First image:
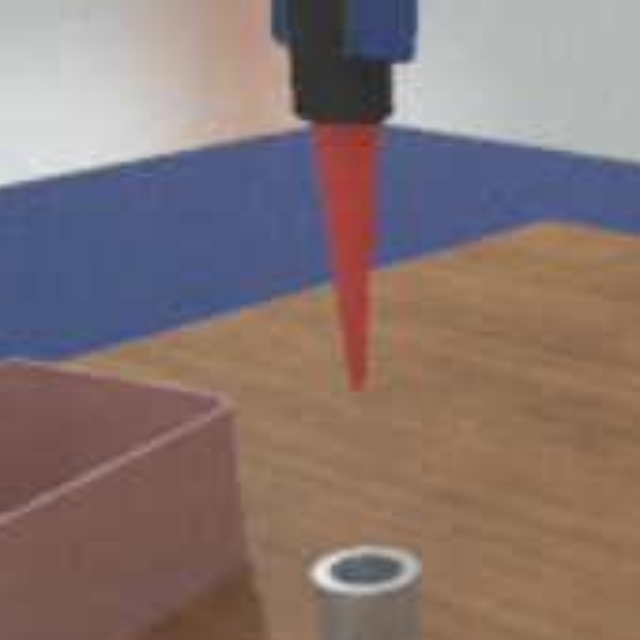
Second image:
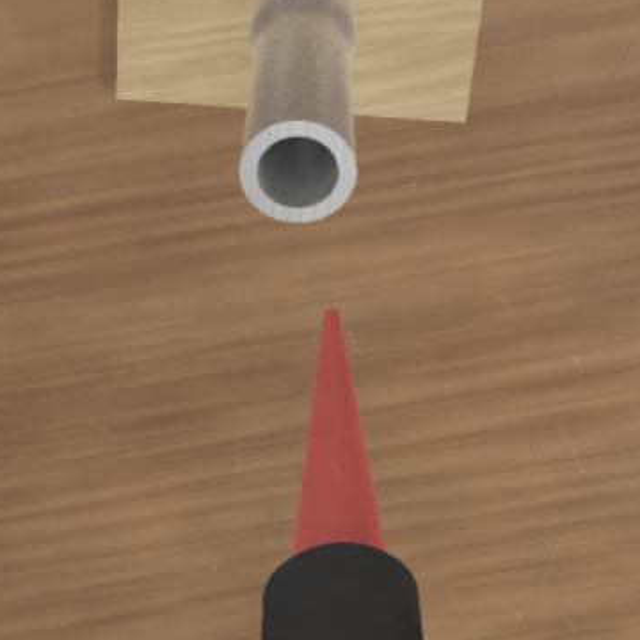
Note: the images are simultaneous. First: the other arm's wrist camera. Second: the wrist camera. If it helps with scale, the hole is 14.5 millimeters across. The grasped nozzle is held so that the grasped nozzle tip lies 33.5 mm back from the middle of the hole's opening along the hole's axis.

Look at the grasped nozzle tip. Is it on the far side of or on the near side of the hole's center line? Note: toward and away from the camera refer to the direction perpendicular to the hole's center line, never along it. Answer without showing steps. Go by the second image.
far side
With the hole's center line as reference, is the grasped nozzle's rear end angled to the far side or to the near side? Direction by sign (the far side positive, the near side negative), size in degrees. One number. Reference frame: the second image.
2
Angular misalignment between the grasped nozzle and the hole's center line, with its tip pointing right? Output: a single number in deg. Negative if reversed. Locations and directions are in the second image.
-1
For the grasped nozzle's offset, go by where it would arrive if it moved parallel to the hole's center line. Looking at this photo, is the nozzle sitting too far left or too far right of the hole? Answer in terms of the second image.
It's sitting too far right.
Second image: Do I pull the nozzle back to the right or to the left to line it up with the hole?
left
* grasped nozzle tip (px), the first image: (357, 388)
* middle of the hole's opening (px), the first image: (366, 569)
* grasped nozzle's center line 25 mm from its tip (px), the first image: (350, 249)
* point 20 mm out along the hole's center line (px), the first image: (359, 471)
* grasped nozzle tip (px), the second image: (331, 314)
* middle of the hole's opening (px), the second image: (297, 172)
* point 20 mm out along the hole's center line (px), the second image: (295, 237)
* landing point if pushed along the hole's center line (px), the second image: (329, 195)
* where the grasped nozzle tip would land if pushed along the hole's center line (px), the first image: (369, 554)
